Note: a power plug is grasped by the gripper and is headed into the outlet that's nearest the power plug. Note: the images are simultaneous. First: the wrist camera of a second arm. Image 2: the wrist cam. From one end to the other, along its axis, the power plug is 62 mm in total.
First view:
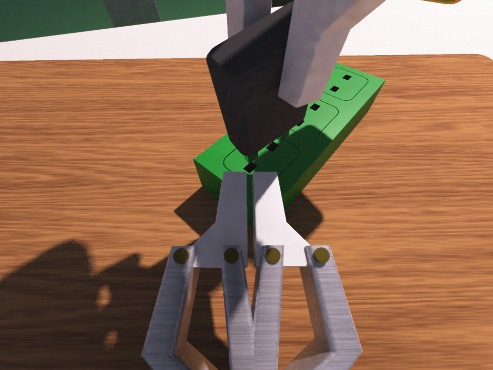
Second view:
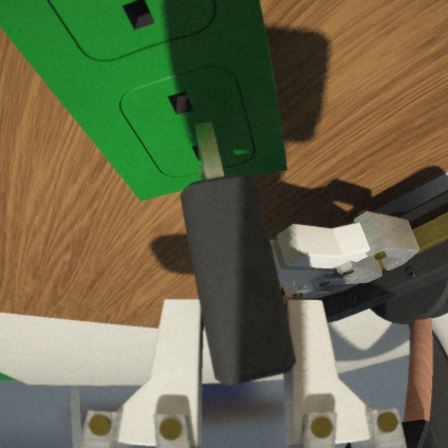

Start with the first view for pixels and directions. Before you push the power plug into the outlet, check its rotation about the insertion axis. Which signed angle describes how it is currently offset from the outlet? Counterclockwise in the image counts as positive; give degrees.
-14°
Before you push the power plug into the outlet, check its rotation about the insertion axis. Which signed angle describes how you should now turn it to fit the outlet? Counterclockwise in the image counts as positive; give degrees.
+14°
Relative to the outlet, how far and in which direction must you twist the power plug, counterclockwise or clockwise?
Twist it 14° counterclockwise.
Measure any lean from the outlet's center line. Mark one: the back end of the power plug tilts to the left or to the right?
left
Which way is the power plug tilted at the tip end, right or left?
Right
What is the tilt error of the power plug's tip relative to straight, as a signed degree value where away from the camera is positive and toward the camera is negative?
+13°
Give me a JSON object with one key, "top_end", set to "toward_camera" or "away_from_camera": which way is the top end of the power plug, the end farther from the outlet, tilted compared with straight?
{"top_end": "toward_camera"}
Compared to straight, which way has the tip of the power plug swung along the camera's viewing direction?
Away from the camera
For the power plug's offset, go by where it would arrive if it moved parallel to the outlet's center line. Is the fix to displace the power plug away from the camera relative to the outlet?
Yes
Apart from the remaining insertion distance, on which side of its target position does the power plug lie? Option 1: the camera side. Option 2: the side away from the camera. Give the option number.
1
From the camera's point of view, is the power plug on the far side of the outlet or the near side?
The near side
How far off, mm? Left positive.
-2.5 mm
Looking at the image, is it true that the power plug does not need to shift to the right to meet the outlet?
Yes
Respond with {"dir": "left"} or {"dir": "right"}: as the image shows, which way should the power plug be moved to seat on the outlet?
{"dir": "left"}
